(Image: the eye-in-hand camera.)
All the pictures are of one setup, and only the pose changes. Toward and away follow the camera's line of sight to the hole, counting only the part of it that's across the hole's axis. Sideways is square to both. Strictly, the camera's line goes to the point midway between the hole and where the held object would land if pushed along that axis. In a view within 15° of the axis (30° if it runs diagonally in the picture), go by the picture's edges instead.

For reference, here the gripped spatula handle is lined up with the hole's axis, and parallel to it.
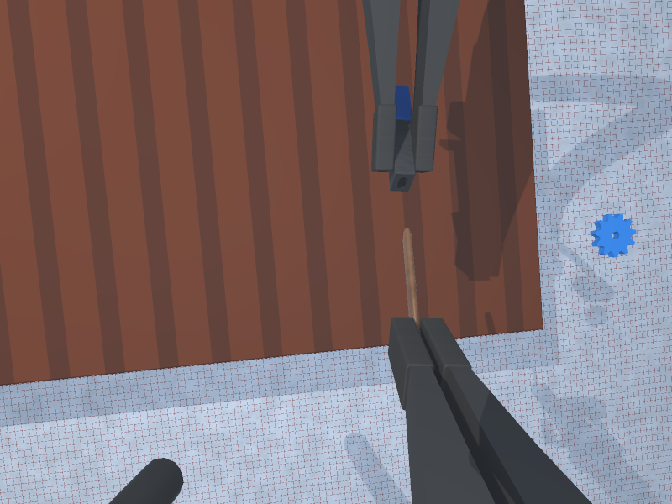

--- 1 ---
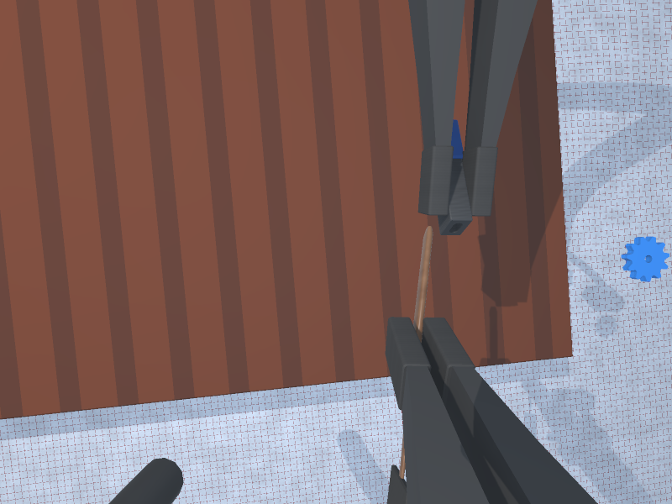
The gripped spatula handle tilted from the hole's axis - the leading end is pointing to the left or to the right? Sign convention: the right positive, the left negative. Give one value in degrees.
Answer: 12
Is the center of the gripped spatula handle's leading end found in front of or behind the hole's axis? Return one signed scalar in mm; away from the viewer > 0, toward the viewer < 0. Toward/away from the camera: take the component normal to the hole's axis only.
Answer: -6.2
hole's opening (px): (455, 228)
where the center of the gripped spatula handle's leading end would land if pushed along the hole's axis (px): (428, 226)
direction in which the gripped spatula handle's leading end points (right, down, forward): [0.19, -0.93, 0.30]

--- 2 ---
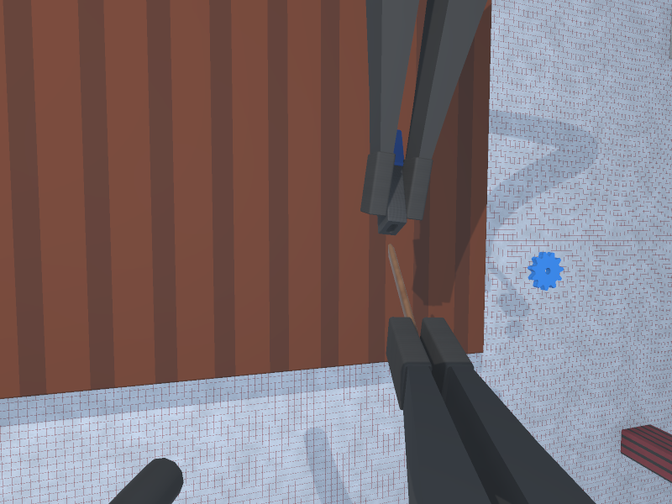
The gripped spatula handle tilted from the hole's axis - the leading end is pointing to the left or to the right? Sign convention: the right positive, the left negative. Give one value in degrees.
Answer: -9
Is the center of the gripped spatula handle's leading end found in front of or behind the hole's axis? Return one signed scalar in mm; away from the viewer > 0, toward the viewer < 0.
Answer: 4.1
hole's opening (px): (392, 228)
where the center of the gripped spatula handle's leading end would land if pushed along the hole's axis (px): (388, 232)
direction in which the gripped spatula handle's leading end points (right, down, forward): [-0.10, -0.75, 0.65]

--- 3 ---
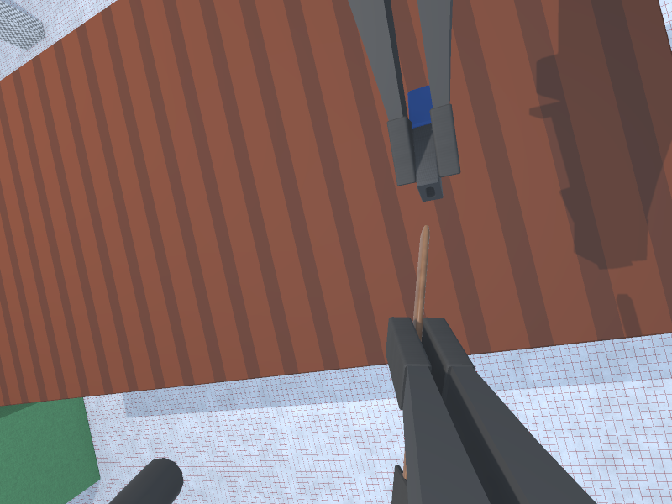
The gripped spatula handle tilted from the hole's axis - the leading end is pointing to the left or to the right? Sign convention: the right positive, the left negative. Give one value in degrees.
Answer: 8
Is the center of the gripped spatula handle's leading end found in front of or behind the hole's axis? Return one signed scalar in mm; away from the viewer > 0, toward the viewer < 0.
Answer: 0.5
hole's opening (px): (430, 192)
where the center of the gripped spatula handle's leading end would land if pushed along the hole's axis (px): (423, 193)
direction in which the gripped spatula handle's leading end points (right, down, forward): [0.16, -0.94, 0.30]

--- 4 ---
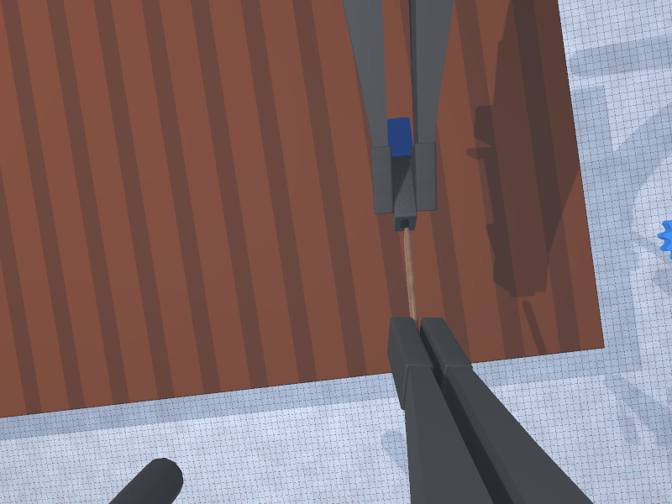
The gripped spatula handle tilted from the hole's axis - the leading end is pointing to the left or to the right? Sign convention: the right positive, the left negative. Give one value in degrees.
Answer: 0
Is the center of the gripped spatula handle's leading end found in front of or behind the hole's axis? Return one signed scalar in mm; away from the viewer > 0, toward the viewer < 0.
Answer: 0.0
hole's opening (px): (405, 224)
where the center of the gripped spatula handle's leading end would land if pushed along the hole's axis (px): (405, 224)
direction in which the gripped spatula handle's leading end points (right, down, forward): [0.01, -0.92, 0.39]

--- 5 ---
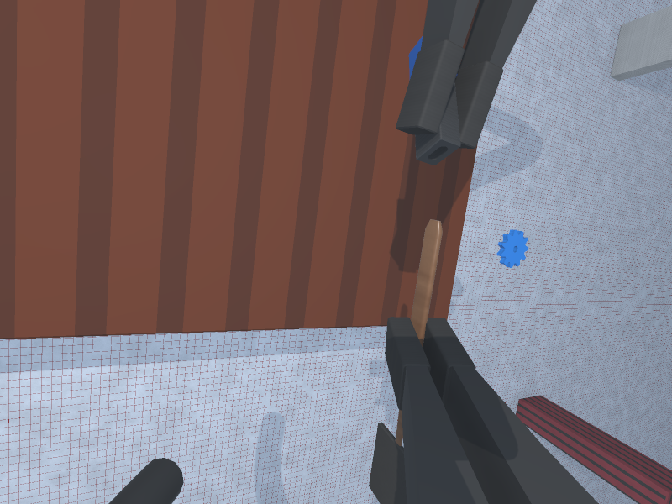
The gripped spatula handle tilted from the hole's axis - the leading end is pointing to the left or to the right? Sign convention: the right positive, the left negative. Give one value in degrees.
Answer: 13
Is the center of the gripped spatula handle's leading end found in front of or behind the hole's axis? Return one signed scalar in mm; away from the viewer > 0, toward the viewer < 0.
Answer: 2.6
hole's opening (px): (437, 153)
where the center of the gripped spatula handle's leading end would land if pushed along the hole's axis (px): (431, 157)
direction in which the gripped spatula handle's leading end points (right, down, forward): [0.10, -0.97, -0.20]

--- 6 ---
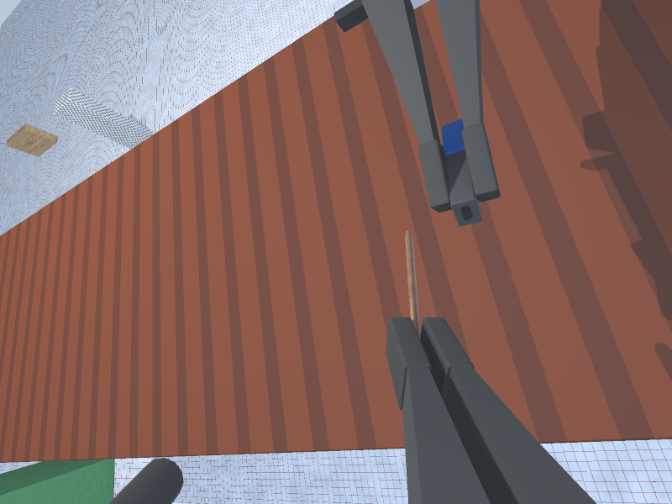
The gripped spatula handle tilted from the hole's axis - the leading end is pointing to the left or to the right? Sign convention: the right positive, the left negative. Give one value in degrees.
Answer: -3
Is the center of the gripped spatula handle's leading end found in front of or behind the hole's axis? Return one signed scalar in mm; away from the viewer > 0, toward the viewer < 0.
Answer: 8.7
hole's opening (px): (466, 213)
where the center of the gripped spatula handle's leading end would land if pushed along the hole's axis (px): (408, 229)
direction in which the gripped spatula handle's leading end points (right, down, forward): [0.04, -0.89, 0.45]
